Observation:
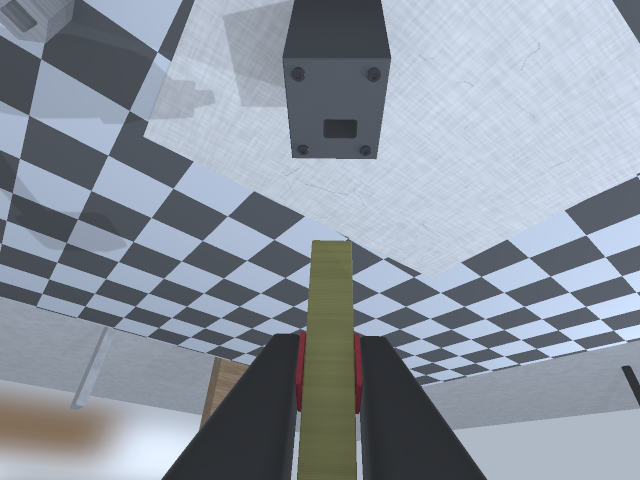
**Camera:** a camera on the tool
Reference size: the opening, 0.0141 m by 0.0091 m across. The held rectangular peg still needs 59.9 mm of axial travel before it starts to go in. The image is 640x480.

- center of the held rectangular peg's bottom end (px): (331, 246)
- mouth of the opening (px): (339, 129)
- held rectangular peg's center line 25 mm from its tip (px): (330, 320)
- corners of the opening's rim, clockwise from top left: (322, 119), (357, 119), (356, 138), (323, 138)
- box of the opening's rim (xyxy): [322, 119, 357, 138]
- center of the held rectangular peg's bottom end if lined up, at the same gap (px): (339, 244)
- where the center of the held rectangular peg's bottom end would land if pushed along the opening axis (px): (334, 131)

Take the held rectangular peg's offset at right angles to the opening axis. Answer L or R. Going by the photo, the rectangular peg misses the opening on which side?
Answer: L

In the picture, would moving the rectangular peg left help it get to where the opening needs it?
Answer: No

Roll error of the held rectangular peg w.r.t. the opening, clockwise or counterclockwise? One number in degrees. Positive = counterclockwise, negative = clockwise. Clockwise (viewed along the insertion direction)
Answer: 0.0

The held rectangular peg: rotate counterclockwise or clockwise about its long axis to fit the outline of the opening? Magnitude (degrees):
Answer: 0.0°

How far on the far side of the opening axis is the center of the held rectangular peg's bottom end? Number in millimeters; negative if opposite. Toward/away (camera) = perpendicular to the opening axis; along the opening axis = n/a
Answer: 1.0
